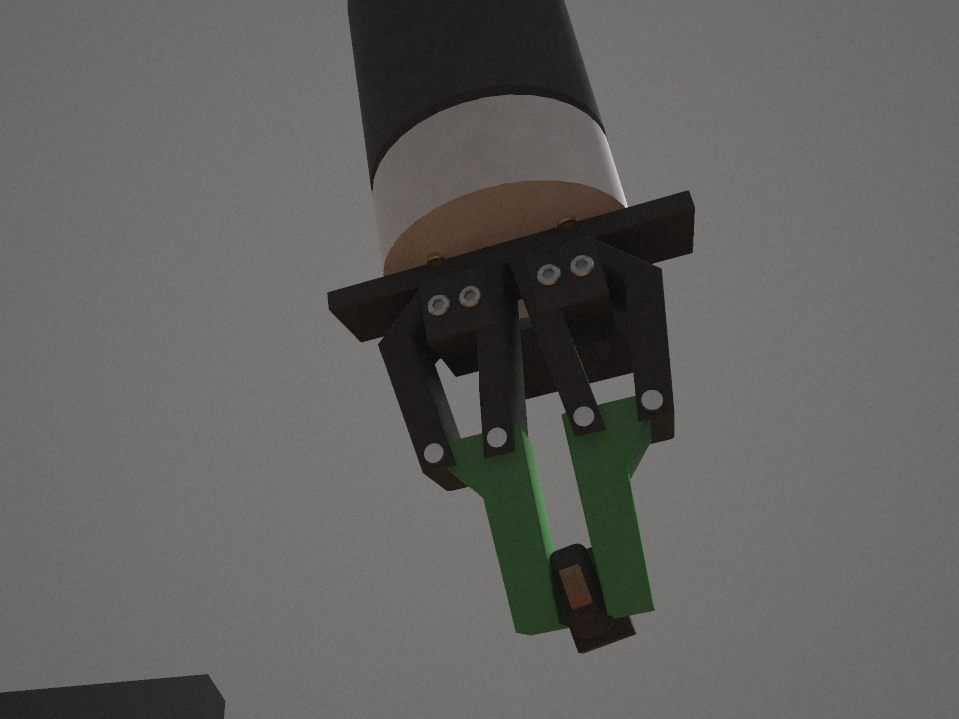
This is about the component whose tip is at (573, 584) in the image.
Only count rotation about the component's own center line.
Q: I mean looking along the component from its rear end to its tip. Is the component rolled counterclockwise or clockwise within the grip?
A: clockwise
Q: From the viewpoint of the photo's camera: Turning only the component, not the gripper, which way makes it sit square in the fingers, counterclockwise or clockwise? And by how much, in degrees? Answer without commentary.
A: 8 degrees clockwise
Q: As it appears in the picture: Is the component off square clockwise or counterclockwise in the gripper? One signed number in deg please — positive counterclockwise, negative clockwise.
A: 8
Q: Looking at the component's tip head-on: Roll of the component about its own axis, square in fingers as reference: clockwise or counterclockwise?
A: counterclockwise
